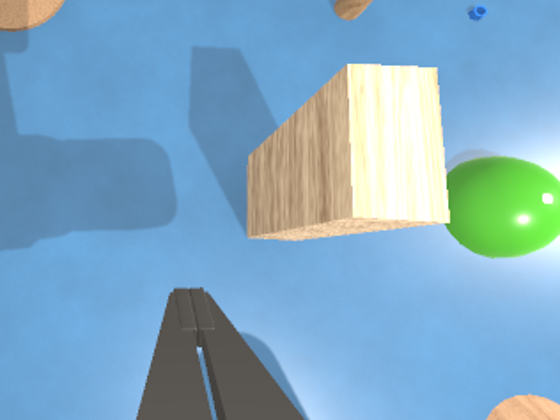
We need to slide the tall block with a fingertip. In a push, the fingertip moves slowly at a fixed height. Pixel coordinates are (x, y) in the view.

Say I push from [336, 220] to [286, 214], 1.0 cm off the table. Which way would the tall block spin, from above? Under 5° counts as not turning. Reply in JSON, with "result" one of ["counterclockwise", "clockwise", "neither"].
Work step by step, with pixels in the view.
In the view, it goes mostly left.
The center of mass is at [313, 178]. Projected to the push's height, it's at [275, 195].
The push's line passes below the center of mass.
Pushing left, below the center of mass, turns it clockwise.
Answer: {"result": "clockwise"}
